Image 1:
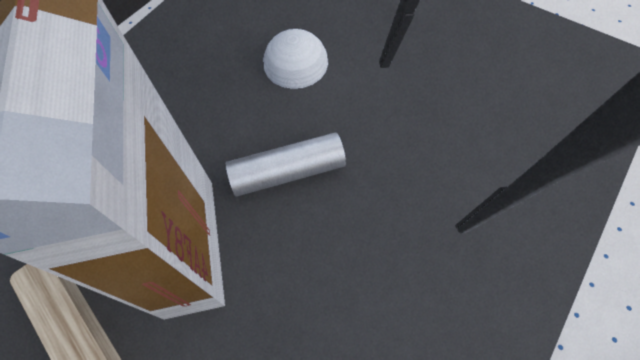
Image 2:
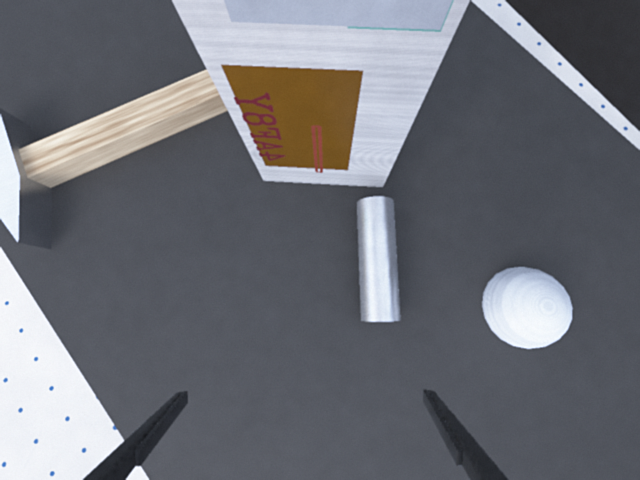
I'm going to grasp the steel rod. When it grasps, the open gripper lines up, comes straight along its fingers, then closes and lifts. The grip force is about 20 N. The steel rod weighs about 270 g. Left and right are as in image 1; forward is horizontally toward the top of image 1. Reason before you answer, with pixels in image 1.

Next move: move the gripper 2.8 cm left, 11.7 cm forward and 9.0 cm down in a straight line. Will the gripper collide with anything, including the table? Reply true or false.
Path of the gripper's tip: [418, 138] to [349, 76]
Height above the table: 7.8 cm to -1.1 cm
After 13.1 cm, a finger hits the table at [339, 37].
Answer: true
